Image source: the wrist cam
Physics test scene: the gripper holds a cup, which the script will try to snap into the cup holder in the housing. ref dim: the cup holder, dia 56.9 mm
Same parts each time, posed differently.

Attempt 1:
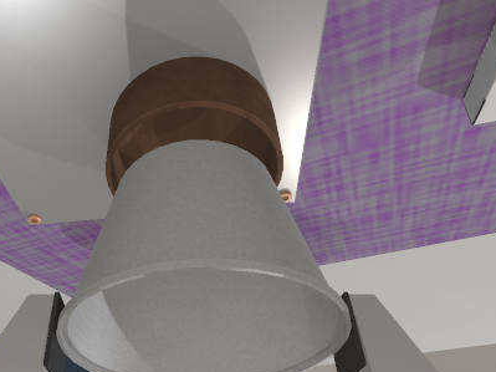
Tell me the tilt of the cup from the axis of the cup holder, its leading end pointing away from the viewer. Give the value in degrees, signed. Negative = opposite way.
0.0
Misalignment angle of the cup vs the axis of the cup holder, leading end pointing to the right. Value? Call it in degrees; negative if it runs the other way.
0.0
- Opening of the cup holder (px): (193, 178)

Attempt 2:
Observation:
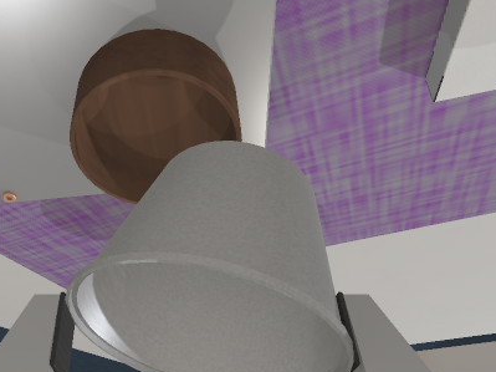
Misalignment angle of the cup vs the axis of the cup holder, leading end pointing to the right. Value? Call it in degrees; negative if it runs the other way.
14.7
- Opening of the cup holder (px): (156, 149)

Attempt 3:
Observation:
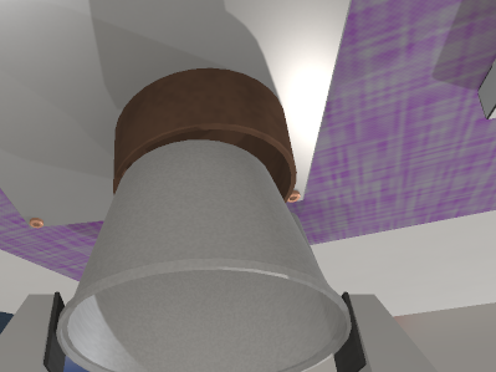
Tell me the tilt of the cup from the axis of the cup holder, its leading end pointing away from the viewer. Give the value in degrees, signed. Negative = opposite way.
6.3
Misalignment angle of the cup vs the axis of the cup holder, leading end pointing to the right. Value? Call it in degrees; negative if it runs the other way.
1.1
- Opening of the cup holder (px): (204, 193)

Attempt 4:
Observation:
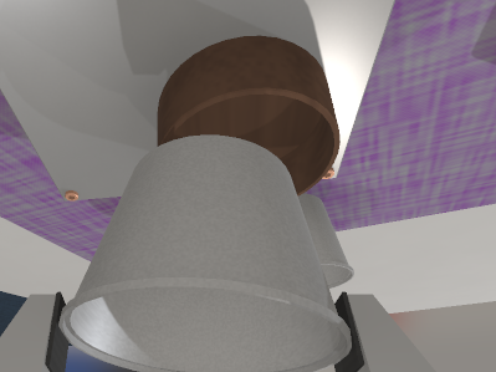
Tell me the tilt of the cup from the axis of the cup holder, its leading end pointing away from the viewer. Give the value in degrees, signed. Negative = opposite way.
1.3
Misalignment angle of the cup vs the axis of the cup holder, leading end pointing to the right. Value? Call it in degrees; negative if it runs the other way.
5.5
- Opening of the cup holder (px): (246, 162)

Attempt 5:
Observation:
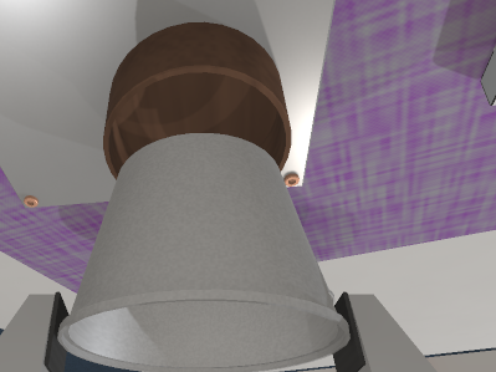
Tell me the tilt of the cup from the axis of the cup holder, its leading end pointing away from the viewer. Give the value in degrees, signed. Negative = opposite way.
-9.6
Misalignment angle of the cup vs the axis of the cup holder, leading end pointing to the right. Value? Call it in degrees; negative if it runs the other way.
0.5
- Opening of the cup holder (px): (196, 154)

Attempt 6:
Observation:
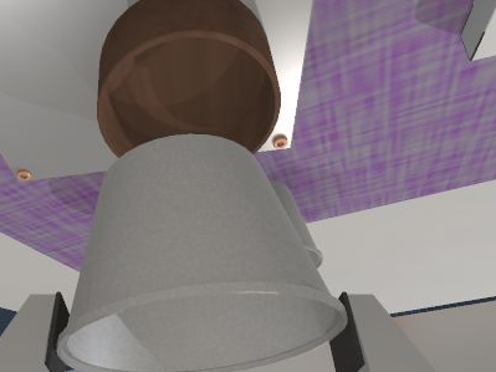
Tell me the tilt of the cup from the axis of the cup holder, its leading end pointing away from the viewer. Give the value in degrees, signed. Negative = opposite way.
-4.3
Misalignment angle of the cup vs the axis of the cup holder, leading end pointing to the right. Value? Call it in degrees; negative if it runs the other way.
-2.4
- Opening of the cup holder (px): (188, 119)

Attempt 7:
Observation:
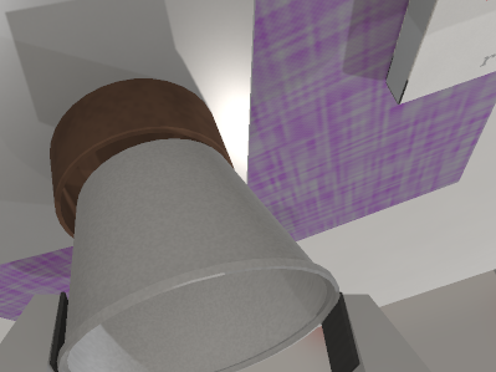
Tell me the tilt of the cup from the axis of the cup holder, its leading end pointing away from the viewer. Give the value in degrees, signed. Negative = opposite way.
-1.9
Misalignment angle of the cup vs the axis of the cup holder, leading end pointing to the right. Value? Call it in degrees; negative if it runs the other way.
-2.4
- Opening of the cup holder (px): (147, 202)
